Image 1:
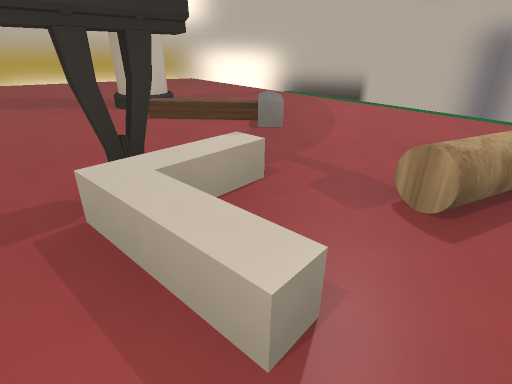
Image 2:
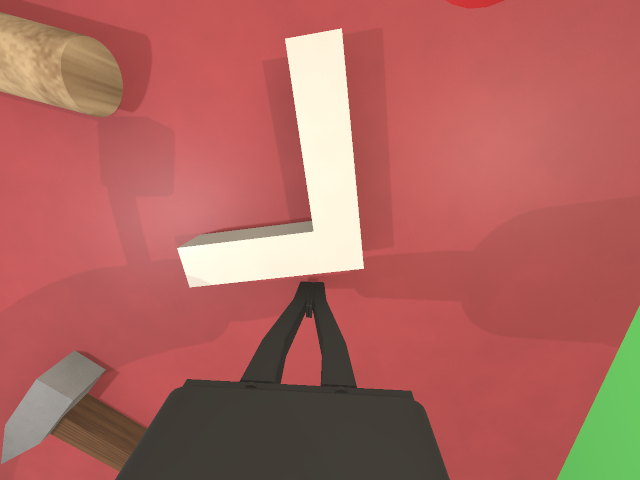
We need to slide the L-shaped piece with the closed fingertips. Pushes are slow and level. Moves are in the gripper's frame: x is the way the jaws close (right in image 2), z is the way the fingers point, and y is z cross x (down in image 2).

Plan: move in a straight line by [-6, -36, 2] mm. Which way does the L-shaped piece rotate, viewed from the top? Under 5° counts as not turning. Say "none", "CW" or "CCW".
none

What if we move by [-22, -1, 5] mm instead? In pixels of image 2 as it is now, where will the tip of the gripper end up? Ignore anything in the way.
[282, 281]

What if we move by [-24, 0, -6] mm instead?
[276, 290]
